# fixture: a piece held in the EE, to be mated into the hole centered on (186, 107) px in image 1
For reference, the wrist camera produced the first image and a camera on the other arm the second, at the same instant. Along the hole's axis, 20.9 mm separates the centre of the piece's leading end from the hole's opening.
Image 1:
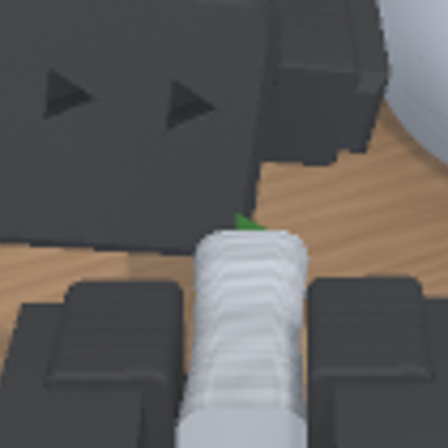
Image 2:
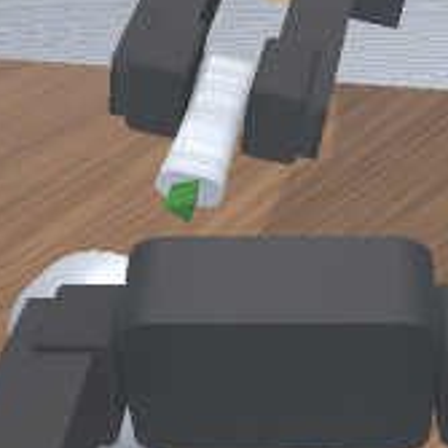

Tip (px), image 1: [252, 235]
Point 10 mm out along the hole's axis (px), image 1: [195, 138]
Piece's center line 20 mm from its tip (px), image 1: [247, 333]
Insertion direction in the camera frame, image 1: [-0.18, -0.31, 0.93]
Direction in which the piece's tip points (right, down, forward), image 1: [-0.02, -0.37, 0.93]
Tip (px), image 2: [181, 211]
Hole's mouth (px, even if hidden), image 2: [203, 290]
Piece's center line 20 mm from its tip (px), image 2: [208, 133]
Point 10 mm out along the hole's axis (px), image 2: [208, 238]
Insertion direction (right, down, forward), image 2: [0.00, 0.70, -0.71]
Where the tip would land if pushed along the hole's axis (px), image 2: [169, 316]
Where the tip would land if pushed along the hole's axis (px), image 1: [228, 162]

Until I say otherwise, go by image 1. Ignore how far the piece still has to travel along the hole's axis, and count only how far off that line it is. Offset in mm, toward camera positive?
-7.9 mm

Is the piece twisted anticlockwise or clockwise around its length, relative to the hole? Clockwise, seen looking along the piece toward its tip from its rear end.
Anticlockwise

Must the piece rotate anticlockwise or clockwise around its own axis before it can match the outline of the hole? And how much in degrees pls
9 degrees clockwise

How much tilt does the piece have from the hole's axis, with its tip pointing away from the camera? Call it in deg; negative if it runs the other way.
-1

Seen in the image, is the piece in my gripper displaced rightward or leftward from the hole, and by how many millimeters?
Rightward, 2.7 mm

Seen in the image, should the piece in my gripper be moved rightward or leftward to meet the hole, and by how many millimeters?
Leftward, 2.7 mm

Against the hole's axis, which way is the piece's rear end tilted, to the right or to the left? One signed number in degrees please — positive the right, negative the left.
-9

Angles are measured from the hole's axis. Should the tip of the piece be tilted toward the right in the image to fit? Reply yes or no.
no
